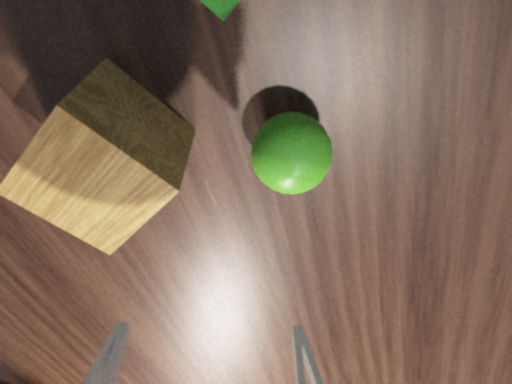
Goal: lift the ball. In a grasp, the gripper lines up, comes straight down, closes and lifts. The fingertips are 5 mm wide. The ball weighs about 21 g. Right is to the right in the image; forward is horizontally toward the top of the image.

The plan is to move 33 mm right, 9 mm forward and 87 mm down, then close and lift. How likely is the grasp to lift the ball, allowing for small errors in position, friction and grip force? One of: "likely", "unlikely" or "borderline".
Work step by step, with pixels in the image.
Open fingertips: (237, 160) and (343, 163)
Their height above the table: 20 mm
Way in: clear.
The fingers overlap it by 20 mm from their tips.
Width at the pads: 39 mm
Once gripped, the pads press on it about 10° from head-on.
Weight: about 21 g
Center of mass: (291, 153), 5 mm horizontally from the middle of where it's gripped
The pads can hold that.
Answer: likely
